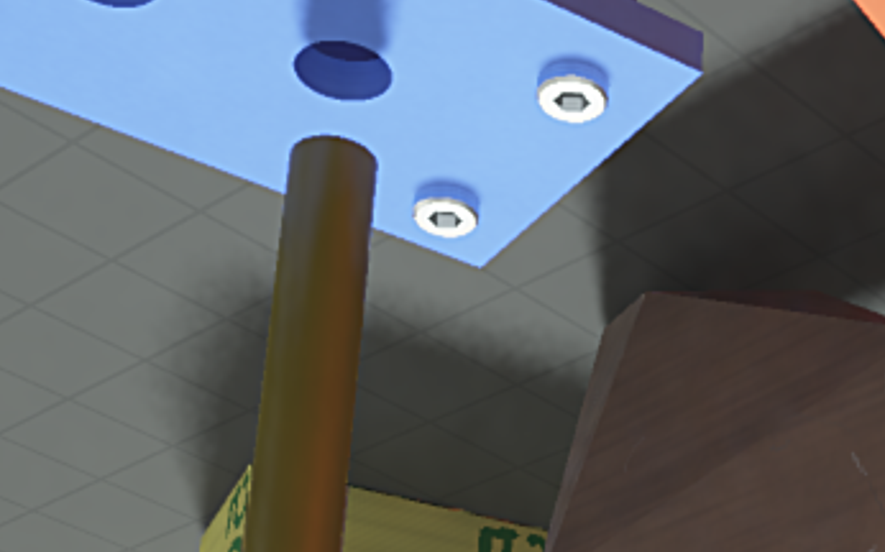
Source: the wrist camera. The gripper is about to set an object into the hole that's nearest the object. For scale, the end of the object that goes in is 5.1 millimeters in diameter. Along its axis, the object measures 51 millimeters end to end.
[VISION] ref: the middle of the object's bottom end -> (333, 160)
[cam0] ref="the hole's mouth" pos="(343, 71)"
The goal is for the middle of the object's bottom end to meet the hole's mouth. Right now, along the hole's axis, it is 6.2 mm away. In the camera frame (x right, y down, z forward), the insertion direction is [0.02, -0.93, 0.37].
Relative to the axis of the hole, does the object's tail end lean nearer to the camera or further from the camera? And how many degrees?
0 deg
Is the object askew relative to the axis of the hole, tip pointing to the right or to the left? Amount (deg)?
0 deg
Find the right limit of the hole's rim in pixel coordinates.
(392, 79)
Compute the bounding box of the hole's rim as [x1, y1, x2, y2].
[293, 40, 392, 101]
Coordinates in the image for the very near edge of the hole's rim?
(346, 41)
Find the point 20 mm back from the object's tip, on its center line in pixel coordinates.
(301, 468)
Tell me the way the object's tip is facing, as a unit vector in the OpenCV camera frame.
[0.01, -0.93, 0.37]
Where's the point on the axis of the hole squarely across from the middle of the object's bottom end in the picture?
(333, 160)
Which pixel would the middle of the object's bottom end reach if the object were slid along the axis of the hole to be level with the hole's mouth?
(343, 72)
